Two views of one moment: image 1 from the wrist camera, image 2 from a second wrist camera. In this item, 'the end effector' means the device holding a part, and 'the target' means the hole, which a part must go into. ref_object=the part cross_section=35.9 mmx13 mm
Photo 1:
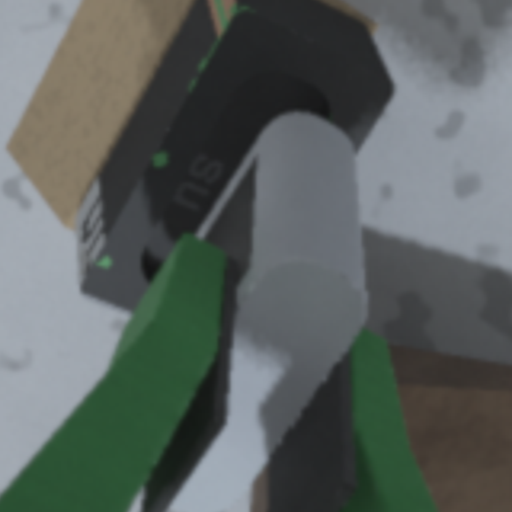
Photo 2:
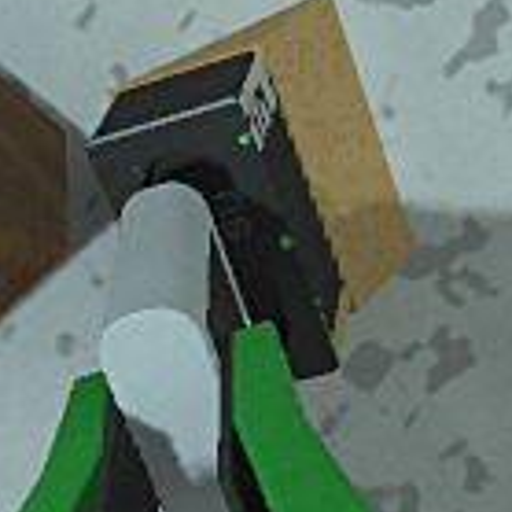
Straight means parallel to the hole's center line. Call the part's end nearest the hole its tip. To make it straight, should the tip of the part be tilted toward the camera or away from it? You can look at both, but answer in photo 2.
The tip should be tilted 6° toward the camera.

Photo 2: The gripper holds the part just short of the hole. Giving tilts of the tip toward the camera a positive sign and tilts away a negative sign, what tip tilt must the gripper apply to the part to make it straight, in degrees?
+6°

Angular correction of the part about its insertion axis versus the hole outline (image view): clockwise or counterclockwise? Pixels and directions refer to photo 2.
counterclockwise

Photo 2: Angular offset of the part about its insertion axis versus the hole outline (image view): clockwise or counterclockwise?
clockwise

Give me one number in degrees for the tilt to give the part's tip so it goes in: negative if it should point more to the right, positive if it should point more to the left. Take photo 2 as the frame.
-7°

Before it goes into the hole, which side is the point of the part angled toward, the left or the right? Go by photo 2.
It's angled toward the left.

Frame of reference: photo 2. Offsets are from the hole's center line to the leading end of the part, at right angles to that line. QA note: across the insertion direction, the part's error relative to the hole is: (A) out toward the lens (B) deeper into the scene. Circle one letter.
B

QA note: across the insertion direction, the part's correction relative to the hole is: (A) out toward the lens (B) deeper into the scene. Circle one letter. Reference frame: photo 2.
A

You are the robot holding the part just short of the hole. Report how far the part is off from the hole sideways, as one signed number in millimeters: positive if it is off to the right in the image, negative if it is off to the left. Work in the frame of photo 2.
-1.6 mm
